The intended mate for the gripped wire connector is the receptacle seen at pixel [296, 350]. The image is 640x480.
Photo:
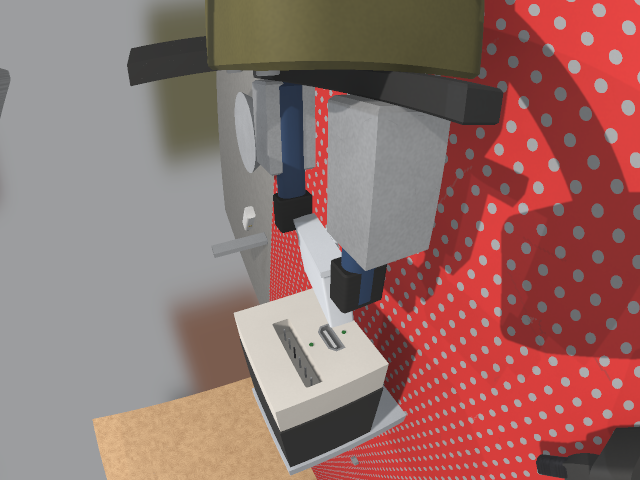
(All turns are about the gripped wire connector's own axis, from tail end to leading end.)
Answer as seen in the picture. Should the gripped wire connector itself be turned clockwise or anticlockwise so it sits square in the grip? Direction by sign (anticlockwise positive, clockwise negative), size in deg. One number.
10

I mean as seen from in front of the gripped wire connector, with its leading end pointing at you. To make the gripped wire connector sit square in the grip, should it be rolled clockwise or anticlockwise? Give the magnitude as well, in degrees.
Clockwise, 10°

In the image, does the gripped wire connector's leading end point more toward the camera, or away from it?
Away

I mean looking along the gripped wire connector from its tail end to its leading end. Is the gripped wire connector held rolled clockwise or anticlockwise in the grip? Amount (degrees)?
Clockwise, 10°

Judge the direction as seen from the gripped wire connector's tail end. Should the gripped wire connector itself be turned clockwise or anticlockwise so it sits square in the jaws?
Anticlockwise
